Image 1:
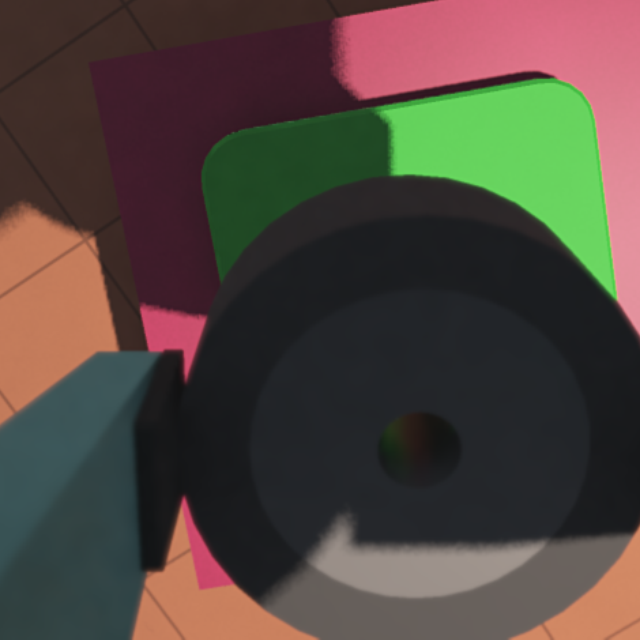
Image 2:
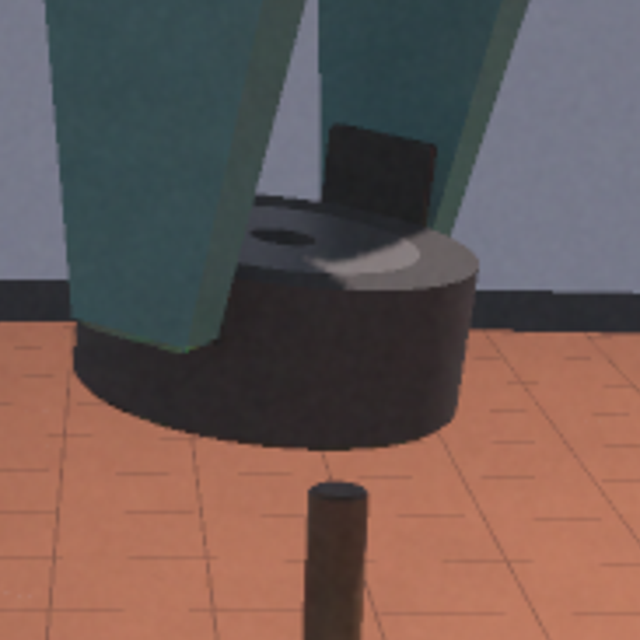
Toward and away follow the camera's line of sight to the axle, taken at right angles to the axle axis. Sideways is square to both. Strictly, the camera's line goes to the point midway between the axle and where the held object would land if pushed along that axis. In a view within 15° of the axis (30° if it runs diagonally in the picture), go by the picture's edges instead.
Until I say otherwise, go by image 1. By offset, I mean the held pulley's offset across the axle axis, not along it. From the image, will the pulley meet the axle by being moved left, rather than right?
No
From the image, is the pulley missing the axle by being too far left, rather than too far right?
Yes
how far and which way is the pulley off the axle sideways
6 mm left
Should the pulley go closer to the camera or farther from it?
Farther
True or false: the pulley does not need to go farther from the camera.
False
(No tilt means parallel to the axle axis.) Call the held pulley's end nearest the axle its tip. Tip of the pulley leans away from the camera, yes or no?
No
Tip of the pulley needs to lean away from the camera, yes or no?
Yes
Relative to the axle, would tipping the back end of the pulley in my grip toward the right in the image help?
Yes
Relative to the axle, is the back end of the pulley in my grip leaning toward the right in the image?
No
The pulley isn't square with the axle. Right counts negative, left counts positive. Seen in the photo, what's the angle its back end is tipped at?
2°
